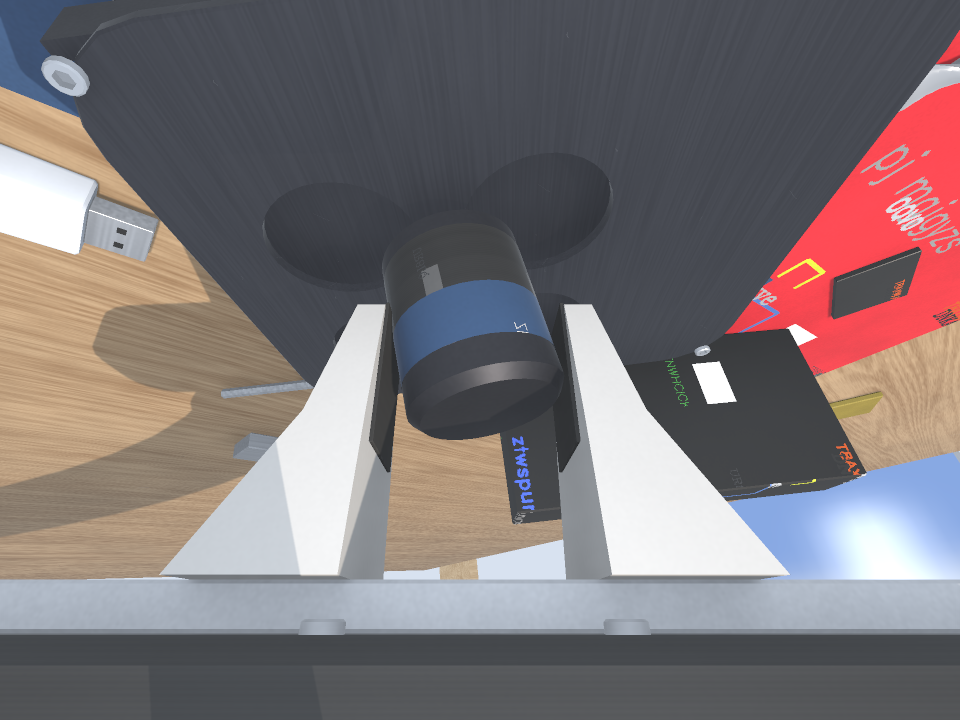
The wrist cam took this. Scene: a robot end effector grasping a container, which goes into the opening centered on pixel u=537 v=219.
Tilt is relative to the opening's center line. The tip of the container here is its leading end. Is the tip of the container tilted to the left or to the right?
The tip is tilted to the left.
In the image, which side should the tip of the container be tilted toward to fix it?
Right
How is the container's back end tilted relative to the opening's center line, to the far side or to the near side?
far side
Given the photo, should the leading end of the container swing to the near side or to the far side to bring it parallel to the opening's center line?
far side
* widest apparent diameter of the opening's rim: 155 px
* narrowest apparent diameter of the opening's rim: 110 px
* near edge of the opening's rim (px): (534, 154)
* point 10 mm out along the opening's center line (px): (545, 252)
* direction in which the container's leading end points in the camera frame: [-0.22, -0.85, 0.47]
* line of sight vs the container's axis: 49 degrees
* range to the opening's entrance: 10.7 cm
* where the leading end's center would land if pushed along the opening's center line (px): (446, 228)
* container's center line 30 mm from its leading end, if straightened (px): (461, 379)
